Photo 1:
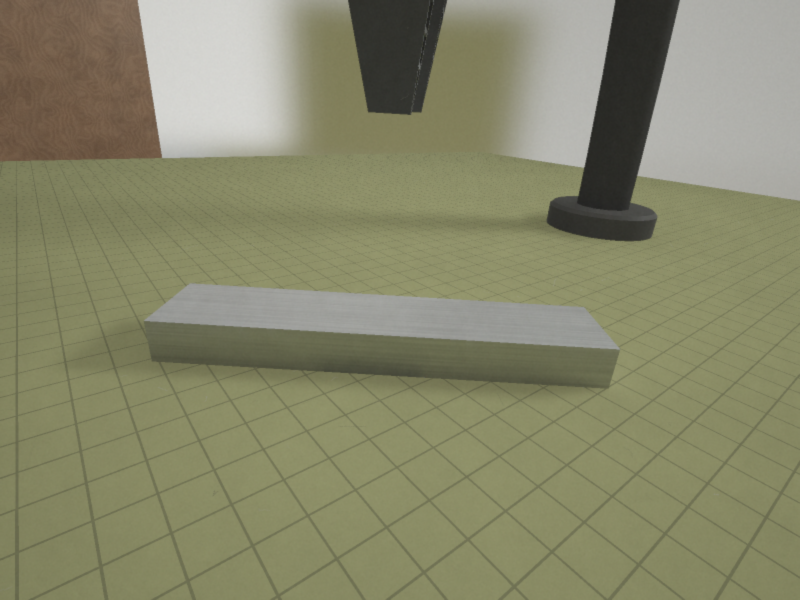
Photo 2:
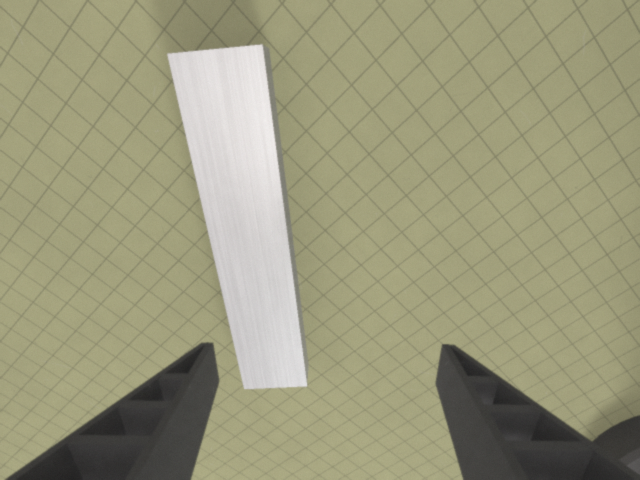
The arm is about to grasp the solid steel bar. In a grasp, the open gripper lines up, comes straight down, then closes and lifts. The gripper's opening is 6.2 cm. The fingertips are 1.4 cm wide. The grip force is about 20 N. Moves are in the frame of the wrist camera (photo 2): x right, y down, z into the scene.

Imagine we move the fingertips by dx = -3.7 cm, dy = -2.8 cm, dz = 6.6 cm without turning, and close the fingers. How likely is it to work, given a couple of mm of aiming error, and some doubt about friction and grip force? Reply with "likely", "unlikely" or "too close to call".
too close to call

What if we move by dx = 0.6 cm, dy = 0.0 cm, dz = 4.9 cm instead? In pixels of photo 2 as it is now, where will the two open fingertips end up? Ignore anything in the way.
(264, 322) and (413, 323)

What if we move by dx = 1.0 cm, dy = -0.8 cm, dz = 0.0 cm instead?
(251, 334) and (473, 336)

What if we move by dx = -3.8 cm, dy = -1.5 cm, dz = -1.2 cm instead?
(46, 316) and (298, 318)

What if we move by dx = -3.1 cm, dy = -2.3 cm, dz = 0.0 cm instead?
(105, 278) and (325, 279)

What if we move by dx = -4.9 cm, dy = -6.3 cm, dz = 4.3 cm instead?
(124, 168) and (278, 168)

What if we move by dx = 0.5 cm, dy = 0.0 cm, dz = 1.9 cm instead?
(248, 342) and (434, 344)

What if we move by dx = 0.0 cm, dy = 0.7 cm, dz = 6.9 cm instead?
(258, 327) and (389, 327)

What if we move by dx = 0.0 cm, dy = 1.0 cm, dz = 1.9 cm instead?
(232, 373) and (419, 374)
